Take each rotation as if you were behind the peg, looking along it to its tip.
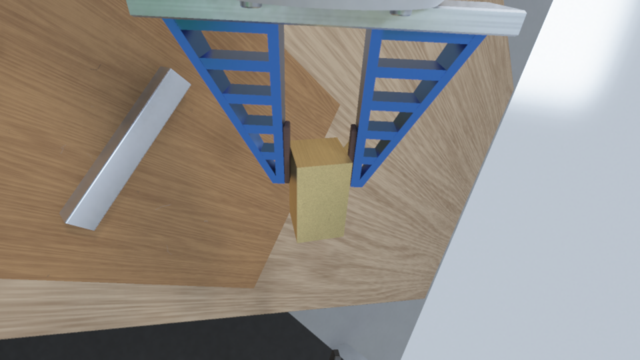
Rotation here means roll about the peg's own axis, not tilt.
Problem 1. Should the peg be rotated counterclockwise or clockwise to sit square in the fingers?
clockwise

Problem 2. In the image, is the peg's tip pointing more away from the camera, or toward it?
away
